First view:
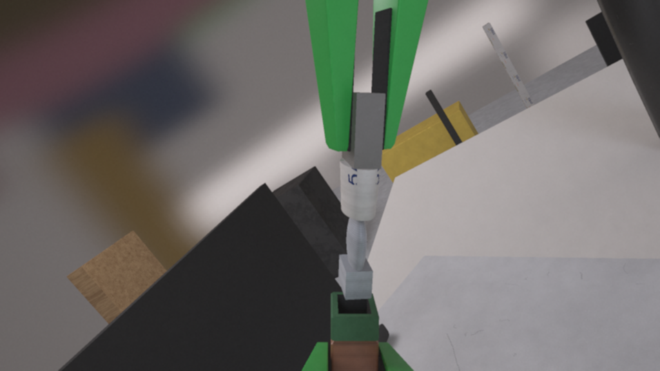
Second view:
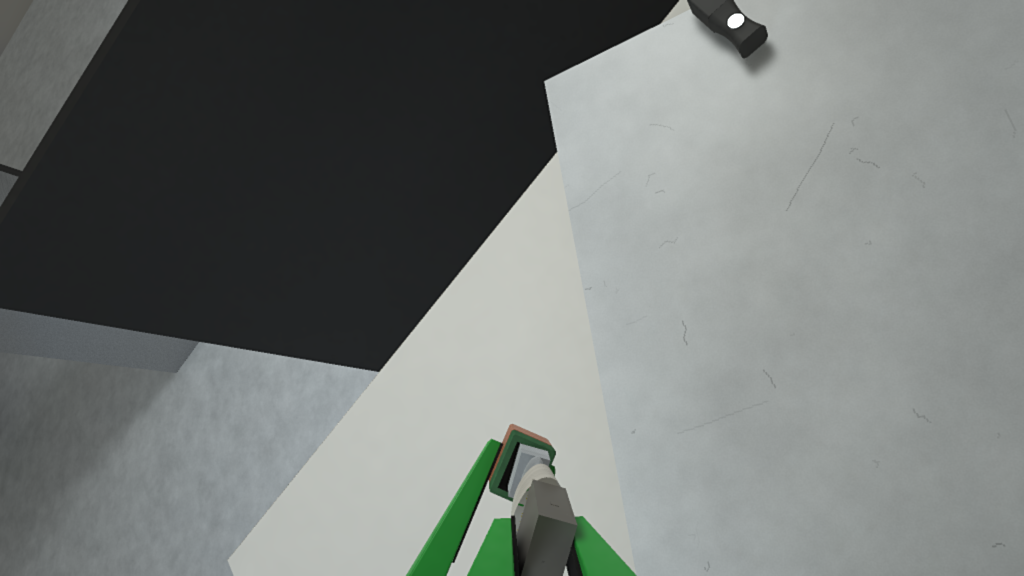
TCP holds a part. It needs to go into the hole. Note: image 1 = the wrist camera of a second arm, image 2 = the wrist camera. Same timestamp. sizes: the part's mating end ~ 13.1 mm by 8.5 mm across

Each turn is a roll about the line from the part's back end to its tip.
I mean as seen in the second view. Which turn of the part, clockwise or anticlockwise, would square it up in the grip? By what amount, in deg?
anticlockwise, 17°
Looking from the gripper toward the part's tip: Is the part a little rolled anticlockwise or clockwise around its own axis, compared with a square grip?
clockwise
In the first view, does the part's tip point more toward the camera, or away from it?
away
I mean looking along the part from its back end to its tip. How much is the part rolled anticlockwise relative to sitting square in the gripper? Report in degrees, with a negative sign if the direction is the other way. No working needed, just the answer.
-17
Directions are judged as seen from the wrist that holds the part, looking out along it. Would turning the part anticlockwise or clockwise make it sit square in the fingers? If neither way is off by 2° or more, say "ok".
anticlockwise
